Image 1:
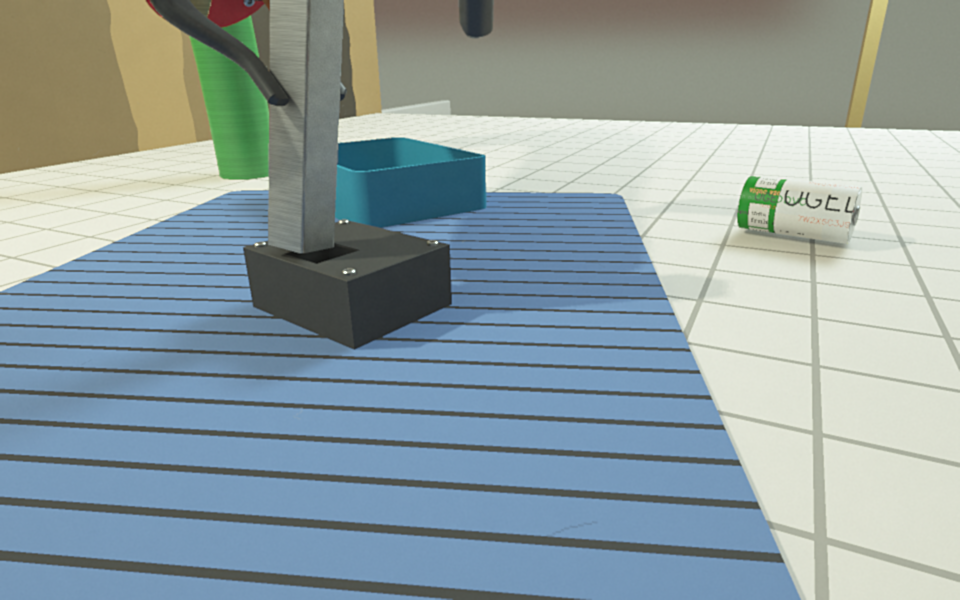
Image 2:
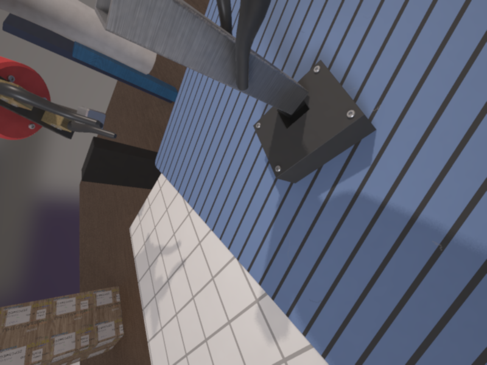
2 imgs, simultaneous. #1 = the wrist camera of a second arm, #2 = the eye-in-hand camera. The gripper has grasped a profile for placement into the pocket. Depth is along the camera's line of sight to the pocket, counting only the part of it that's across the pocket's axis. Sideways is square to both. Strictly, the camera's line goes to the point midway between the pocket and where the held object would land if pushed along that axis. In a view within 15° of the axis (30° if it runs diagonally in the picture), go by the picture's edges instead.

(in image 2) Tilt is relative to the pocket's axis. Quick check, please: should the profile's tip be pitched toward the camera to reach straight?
Yes

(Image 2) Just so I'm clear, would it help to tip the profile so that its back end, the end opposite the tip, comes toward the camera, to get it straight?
No

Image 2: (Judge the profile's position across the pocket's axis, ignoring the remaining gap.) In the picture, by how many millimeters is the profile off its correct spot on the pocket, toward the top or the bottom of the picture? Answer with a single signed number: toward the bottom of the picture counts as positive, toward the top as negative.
-7 mm

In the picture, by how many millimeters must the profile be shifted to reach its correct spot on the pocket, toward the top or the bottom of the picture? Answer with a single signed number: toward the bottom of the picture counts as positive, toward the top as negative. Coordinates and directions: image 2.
+7 mm

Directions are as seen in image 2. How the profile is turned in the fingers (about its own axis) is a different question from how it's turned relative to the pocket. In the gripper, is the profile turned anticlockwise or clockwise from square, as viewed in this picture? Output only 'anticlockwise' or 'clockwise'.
anticlockwise

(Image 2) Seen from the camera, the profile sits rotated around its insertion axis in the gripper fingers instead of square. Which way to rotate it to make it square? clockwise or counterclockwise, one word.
clockwise

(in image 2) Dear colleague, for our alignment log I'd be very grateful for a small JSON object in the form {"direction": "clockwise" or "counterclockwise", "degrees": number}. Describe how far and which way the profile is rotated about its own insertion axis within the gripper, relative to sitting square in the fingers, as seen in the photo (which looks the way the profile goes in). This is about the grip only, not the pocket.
{"direction": "counterclockwise", "degrees": 11.0}

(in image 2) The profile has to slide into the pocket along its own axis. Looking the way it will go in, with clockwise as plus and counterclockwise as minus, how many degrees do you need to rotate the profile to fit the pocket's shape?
+11.2°

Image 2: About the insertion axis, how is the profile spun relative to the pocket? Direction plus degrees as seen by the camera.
CCW 11.2°

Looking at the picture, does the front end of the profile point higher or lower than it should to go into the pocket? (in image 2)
higher

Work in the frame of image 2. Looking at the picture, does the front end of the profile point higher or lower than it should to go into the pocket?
higher

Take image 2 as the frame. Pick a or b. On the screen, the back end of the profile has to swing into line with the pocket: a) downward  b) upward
b
